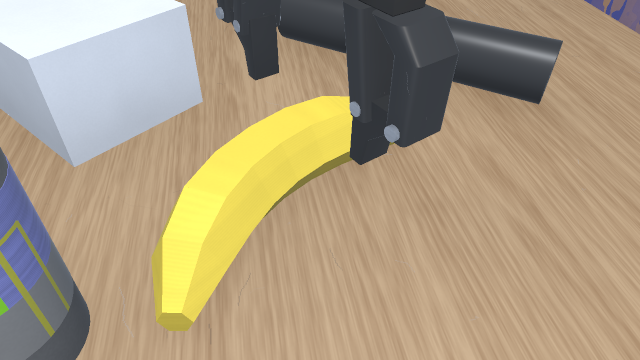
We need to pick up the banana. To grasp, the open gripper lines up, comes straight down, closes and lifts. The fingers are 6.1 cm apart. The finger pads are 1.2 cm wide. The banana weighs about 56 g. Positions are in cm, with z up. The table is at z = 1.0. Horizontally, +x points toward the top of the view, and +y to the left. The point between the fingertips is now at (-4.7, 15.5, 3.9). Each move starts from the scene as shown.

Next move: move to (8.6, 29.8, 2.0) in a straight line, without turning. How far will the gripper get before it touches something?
About 2.2 cm

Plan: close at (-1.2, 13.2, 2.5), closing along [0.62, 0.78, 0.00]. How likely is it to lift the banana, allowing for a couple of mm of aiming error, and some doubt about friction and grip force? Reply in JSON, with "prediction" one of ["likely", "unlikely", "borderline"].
{"prediction": "unlikely"}

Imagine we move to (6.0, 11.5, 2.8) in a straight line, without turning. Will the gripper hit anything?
Yes
